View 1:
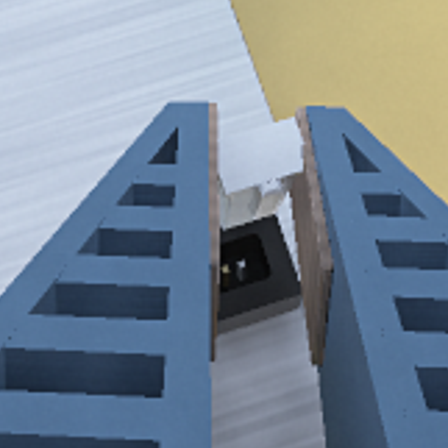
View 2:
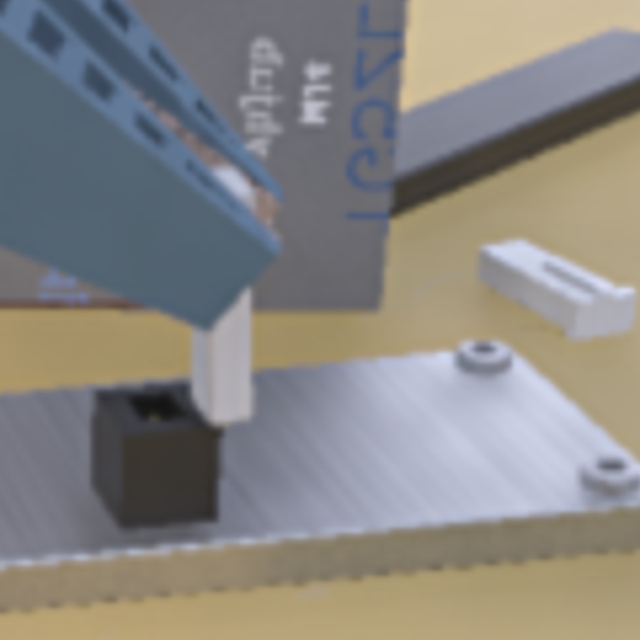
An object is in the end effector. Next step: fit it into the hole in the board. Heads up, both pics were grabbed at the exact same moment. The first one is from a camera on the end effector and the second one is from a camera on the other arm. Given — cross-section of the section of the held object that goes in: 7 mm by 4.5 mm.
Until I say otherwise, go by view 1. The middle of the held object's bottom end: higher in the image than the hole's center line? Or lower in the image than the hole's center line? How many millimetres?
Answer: 6.8 mm higher
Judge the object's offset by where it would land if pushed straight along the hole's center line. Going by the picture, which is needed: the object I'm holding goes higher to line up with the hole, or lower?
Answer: lower
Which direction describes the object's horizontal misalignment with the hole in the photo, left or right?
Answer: Right
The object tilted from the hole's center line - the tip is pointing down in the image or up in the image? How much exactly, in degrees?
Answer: 4 deg up
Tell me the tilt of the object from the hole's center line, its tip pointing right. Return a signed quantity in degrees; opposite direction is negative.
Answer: -3
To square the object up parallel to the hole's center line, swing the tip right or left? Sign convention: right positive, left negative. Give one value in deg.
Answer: 3
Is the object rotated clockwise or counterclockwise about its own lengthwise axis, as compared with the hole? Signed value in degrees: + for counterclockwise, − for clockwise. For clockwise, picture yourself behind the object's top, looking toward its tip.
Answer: 0
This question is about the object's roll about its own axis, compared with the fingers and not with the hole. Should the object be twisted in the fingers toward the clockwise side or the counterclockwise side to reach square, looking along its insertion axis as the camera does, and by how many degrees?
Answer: the clockwise side, 19 degrees
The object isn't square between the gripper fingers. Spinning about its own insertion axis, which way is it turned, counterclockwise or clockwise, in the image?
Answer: counterclockwise
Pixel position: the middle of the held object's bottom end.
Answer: (244, 202)
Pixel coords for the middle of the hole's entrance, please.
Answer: (233, 264)
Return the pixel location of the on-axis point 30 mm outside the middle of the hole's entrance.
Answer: (231, 194)
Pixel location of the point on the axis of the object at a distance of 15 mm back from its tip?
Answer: (253, 176)
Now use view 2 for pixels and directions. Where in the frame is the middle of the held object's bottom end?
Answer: (222, 410)
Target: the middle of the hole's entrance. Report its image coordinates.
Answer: (156, 407)
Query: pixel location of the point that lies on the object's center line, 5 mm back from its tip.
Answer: (221, 366)
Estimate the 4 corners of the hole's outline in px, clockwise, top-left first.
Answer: (123, 396), (170, 392), (190, 418), (142, 422)
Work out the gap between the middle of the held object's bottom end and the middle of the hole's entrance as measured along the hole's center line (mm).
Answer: 0.4
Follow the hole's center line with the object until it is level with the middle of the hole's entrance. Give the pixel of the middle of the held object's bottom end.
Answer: (222, 413)
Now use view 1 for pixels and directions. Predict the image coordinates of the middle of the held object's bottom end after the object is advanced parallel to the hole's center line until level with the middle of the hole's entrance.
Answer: (244, 203)
